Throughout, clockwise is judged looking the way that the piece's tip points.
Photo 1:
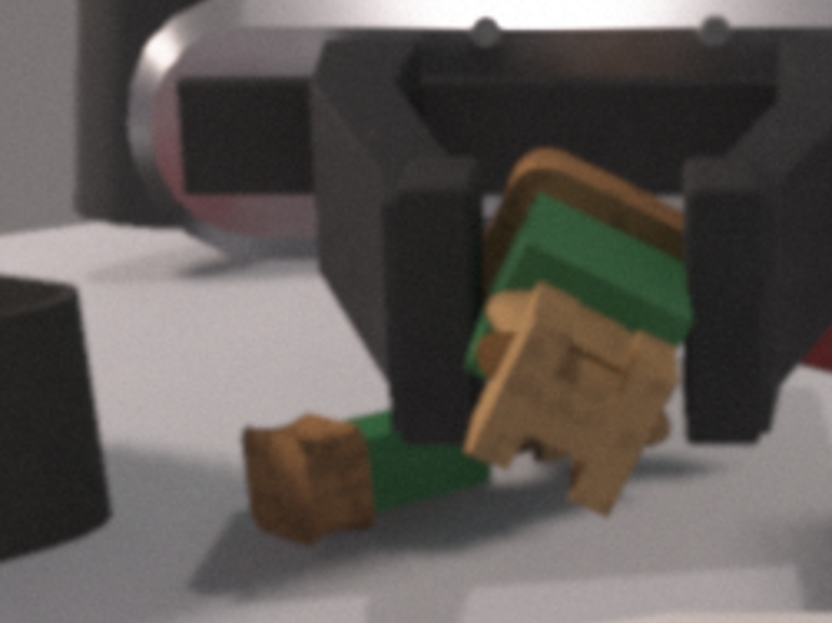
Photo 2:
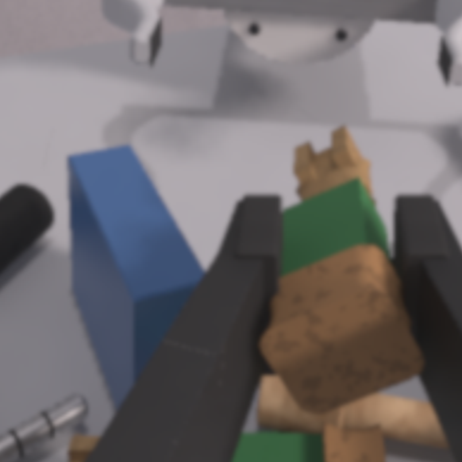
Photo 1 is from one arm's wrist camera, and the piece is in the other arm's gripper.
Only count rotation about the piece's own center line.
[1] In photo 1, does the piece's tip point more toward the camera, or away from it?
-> toward
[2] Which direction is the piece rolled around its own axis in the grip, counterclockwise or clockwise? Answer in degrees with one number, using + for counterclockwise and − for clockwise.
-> 26
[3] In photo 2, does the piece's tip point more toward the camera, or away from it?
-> away
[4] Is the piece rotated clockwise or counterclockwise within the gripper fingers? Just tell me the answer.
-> counterclockwise
